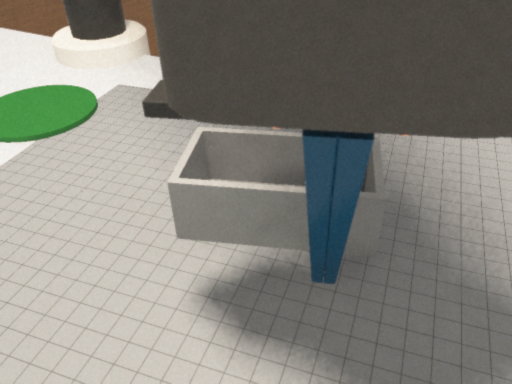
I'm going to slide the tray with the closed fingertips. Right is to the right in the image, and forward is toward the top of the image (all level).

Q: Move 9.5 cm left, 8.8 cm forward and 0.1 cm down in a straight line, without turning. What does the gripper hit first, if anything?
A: The tray
